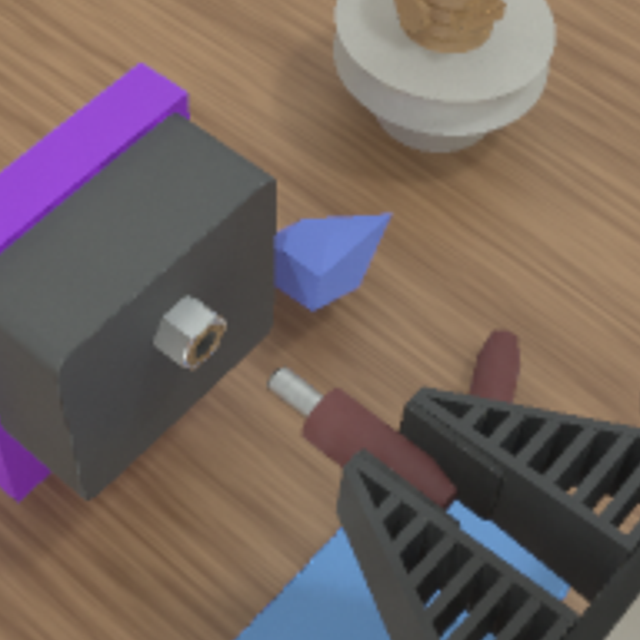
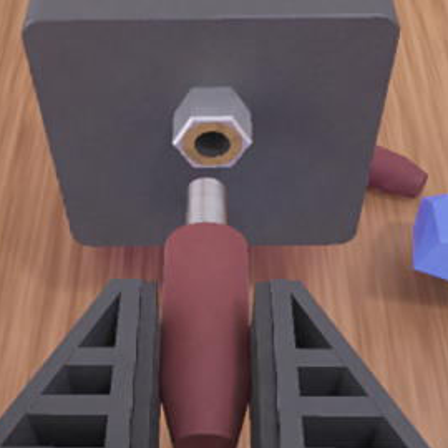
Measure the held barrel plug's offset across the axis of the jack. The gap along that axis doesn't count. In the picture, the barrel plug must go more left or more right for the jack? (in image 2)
More right
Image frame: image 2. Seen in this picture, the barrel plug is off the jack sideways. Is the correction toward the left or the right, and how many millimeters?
Toward the right, 1 mm
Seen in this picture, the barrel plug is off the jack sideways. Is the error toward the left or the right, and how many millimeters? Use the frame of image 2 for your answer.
Toward the left, 1 mm
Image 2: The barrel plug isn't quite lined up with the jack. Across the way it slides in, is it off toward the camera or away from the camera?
toward
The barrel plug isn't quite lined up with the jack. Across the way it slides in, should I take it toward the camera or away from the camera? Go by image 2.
away
